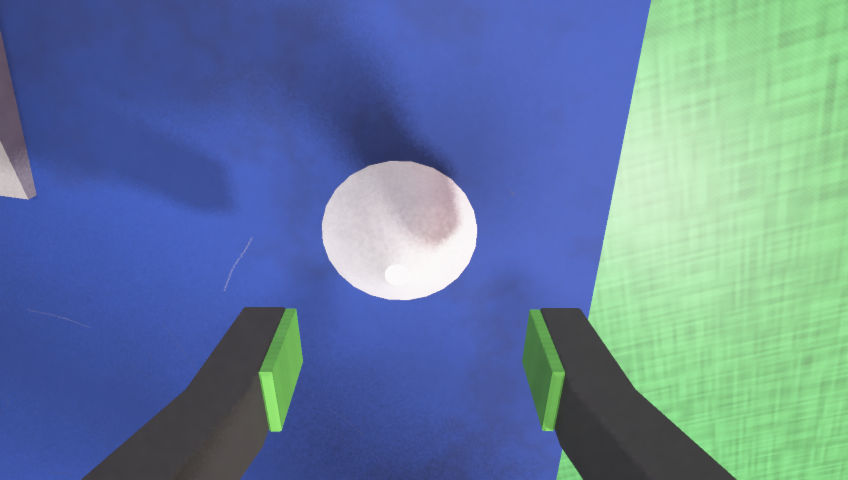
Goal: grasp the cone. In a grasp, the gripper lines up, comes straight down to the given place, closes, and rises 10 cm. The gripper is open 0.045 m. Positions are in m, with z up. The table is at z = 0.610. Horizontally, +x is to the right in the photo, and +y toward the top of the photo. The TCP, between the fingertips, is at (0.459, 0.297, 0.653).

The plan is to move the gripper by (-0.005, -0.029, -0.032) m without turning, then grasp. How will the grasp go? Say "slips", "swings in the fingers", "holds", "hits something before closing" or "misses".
misses

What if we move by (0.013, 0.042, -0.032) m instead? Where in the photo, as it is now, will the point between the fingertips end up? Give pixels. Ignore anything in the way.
(469, 89)

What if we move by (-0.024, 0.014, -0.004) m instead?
(289, 266)

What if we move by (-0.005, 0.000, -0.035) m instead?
(395, 251)

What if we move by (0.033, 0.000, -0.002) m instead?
(572, 328)

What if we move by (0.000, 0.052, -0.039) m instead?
(411, 40)

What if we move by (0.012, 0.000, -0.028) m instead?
(460, 264)

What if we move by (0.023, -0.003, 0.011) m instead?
(538, 386)
